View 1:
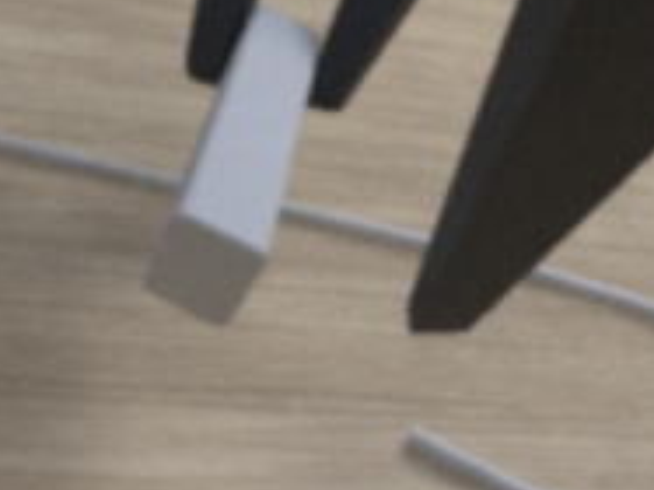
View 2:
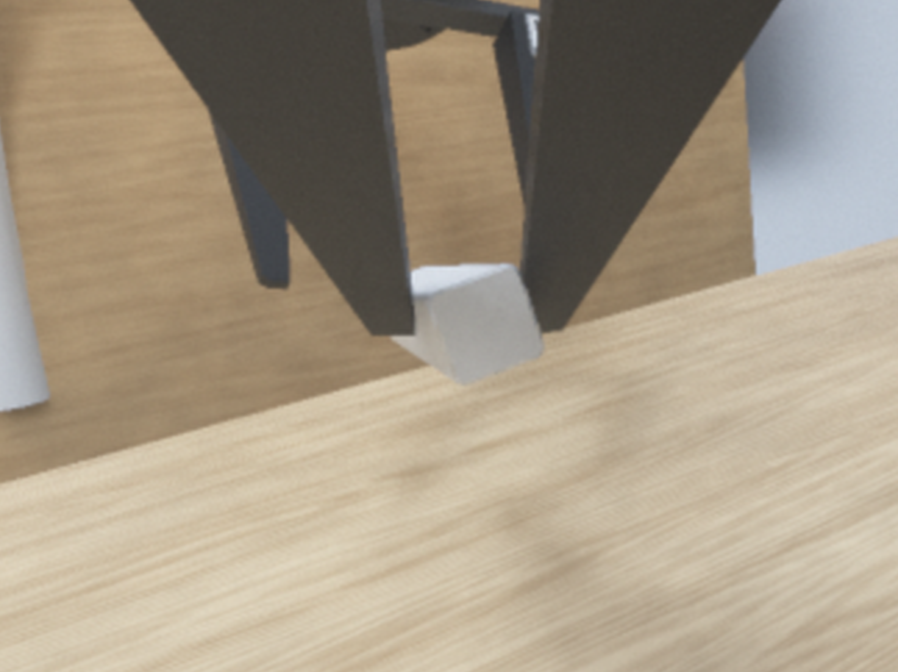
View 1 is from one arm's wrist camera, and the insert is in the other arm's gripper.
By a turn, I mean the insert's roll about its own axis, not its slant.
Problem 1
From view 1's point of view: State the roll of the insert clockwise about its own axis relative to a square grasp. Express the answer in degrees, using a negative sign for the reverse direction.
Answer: 19
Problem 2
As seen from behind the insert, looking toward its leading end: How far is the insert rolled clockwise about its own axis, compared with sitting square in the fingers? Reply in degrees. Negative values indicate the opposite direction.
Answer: -19
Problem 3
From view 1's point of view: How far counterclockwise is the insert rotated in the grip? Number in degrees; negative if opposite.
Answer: -19
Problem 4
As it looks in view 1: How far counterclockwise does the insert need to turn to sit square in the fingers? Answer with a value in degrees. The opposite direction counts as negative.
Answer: 19
